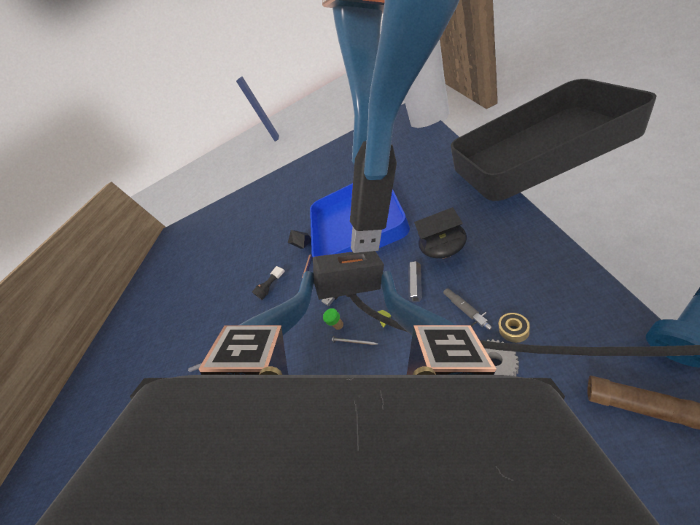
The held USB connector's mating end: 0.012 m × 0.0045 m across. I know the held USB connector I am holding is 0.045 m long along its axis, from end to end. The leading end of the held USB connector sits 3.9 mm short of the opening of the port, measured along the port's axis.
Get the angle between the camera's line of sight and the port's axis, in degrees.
54 deg
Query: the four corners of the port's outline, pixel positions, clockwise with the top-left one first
[336, 257], [363, 253], [366, 260], [339, 263]
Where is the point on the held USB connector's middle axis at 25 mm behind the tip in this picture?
[371, 195]
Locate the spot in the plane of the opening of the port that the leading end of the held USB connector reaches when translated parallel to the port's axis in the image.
[363, 256]
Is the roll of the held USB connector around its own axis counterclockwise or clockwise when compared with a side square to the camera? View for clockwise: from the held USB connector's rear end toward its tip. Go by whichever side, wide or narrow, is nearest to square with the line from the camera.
Counterclockwise
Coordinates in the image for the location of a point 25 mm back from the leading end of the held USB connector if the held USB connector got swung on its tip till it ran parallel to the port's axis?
[369, 196]
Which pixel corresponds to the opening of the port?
[351, 258]
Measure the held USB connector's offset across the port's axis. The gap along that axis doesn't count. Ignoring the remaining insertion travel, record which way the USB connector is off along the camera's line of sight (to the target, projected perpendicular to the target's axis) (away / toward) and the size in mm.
Away, 2 mm
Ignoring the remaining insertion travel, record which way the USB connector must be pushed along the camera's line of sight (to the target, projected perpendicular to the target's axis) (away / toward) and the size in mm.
Toward, 2 mm
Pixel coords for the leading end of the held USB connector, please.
[364, 249]
